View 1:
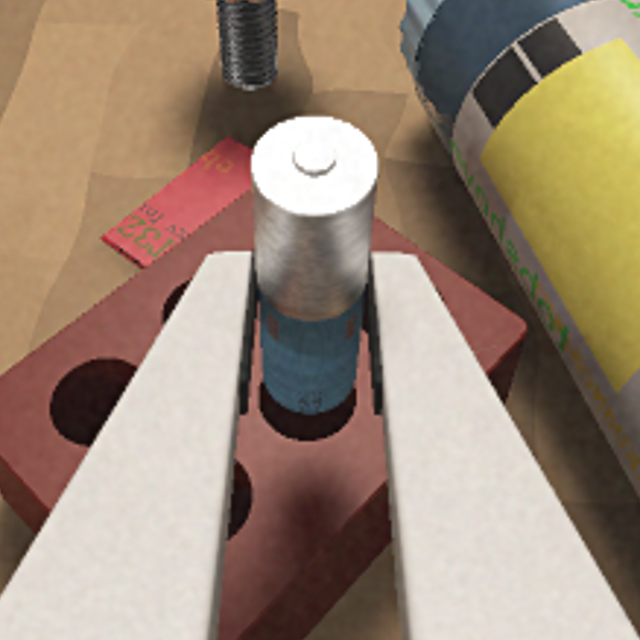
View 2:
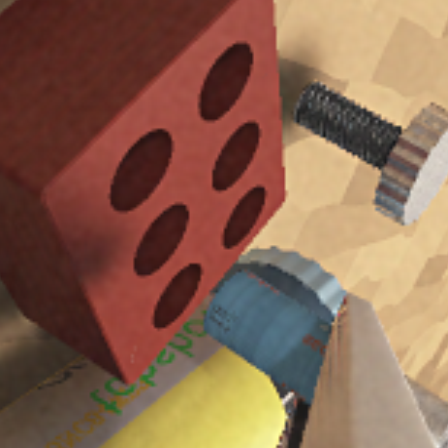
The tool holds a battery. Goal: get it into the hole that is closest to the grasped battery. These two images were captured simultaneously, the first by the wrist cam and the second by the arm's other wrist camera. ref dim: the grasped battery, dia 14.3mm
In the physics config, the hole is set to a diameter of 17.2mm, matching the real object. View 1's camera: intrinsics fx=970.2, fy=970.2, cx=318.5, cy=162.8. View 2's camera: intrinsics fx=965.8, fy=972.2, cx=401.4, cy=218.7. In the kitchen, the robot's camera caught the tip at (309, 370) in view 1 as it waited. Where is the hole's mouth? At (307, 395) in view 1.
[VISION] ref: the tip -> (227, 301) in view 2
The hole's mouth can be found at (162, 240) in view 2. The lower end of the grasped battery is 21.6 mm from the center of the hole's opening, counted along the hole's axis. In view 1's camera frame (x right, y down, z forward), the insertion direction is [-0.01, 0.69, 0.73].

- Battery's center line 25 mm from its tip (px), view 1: (311, 281)
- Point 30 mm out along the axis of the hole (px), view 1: (308, 293)
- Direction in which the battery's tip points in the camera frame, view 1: [-0.02, 0.63, 0.78]
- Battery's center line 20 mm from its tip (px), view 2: (309, 357)
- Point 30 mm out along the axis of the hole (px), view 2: (281, 314)
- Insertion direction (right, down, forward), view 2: [-0.85, -0.48, 0.22]
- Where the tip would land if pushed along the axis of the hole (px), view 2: (139, 246)
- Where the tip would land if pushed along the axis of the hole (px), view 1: (308, 439)
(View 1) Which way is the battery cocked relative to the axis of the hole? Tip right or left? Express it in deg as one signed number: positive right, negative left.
0
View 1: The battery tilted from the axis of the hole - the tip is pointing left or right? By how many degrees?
0°
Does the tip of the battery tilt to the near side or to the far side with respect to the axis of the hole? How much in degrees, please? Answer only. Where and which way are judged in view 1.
Far side, 4°
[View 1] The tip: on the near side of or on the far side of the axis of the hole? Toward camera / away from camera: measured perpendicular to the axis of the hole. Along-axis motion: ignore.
Near side
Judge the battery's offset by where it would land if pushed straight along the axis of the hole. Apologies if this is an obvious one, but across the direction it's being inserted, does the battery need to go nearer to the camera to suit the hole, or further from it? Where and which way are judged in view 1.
further
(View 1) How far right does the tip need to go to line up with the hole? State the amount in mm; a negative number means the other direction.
0
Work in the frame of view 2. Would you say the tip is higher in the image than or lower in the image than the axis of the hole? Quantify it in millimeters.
Lower, 3 mm
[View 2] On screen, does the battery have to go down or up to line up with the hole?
Up
